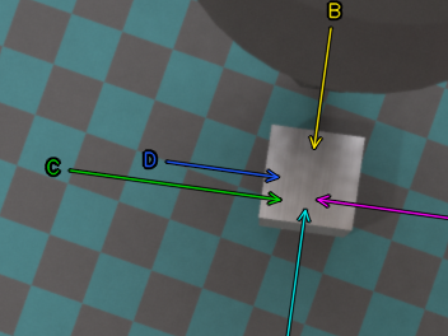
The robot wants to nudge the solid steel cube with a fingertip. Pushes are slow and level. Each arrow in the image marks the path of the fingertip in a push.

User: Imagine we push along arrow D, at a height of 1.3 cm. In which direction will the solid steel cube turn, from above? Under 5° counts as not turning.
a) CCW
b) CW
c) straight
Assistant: c
